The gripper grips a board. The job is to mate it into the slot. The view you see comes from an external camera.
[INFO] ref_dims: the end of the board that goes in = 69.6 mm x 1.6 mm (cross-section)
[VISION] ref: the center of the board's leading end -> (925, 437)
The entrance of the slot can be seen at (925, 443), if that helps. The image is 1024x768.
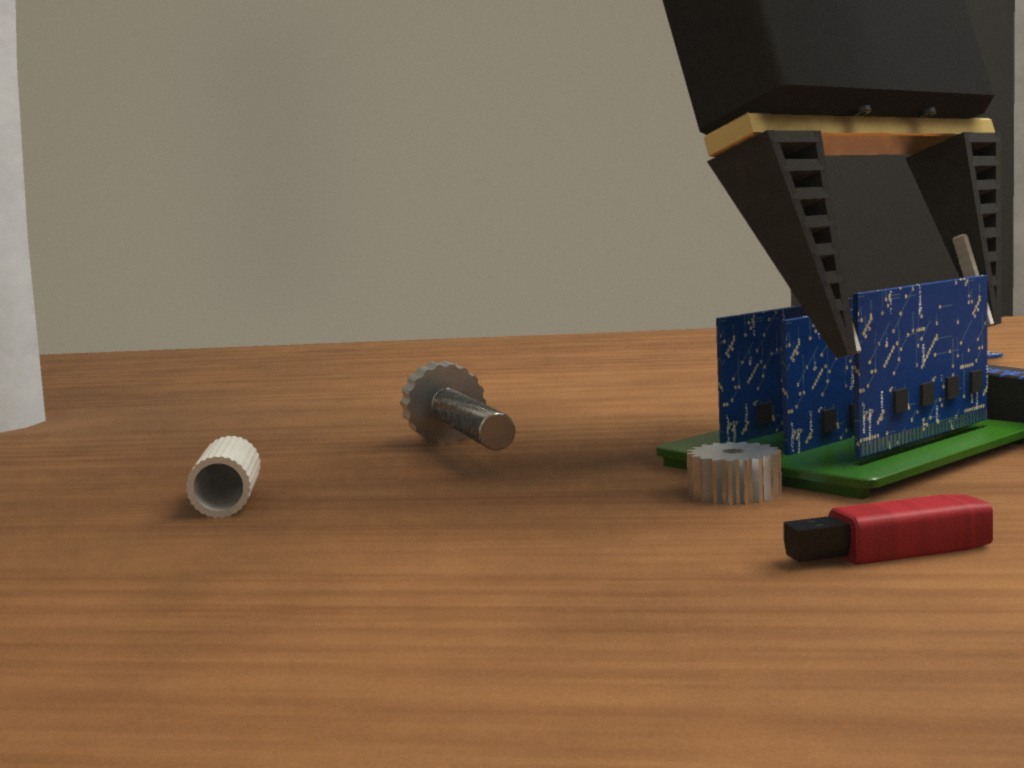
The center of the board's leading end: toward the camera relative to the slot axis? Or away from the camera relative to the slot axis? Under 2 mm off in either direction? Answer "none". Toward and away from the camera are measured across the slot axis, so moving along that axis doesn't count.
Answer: none
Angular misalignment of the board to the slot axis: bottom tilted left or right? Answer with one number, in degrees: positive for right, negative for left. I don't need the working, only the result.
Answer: -0.1
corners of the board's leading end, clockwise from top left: (857, 456), (980, 420), (984, 420), (862, 457)
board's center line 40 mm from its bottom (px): (924, 300)
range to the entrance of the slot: 35.9 cm
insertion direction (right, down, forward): [0.06, 0.99, 0.14]
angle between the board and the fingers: 17.8°
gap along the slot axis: 1.9 mm
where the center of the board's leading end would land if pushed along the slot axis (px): (925, 443)
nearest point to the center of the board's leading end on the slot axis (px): (925, 437)
